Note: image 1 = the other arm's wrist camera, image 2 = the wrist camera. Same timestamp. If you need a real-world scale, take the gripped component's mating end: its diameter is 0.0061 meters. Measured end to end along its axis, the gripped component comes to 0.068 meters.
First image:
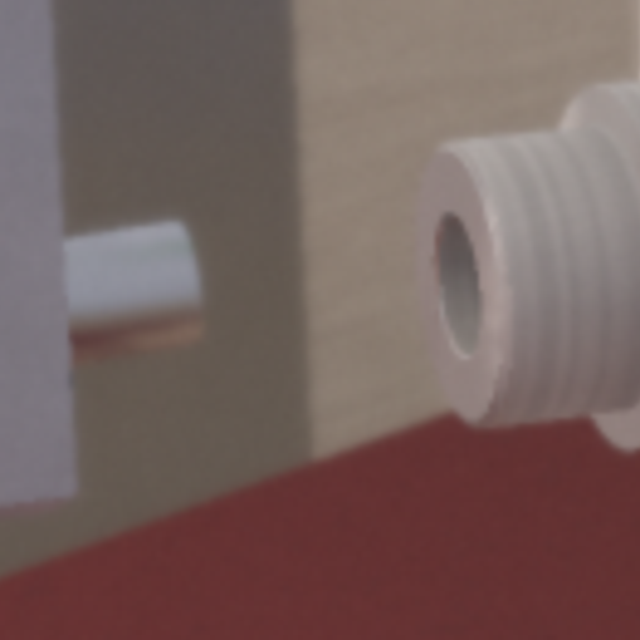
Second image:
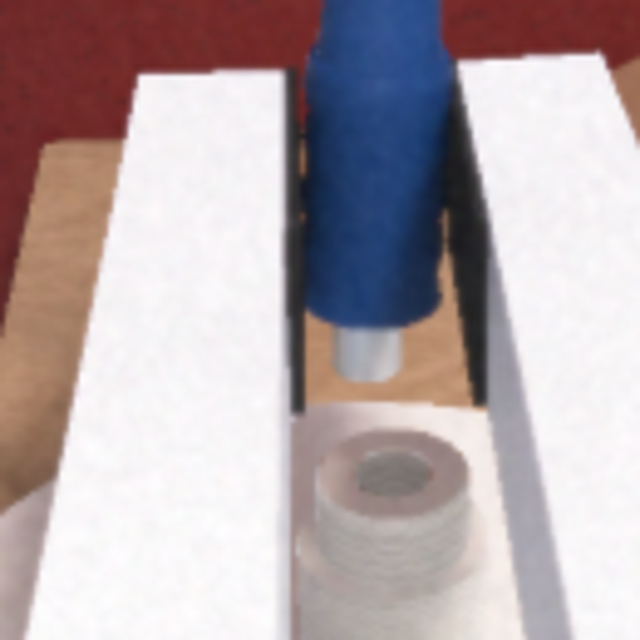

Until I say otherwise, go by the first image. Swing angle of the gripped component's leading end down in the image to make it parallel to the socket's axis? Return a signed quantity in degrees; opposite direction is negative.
+3

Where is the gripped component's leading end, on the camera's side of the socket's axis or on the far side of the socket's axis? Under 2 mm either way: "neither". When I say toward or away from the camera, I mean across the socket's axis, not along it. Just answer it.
Camera's side

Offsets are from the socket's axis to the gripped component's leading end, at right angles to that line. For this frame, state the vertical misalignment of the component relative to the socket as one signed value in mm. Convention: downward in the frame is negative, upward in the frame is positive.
+1.7 mm

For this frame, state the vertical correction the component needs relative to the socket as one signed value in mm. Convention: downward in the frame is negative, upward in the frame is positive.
-1.7 mm

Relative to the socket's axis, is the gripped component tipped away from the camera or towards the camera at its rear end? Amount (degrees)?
Away, 4 degrees

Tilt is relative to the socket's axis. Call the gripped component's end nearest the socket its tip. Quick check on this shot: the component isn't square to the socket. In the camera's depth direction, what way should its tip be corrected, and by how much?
Away from the camera, 4°

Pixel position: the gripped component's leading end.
(189, 282)

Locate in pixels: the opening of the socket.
(456, 286)

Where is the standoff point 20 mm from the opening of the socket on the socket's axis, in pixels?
(70, 331)

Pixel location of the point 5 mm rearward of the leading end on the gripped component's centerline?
(89, 298)

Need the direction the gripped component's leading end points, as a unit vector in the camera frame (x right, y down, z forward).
[0.96, -0.18, 0.19]

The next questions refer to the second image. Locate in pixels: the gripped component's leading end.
(366, 365)

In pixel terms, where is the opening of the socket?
(392, 472)

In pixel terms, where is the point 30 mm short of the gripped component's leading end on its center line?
(379, 46)

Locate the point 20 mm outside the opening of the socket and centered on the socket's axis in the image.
(390, 296)

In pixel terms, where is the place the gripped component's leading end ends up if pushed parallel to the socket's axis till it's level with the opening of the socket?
(369, 490)

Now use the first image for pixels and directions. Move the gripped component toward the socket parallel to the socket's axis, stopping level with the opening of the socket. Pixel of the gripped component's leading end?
(470, 249)
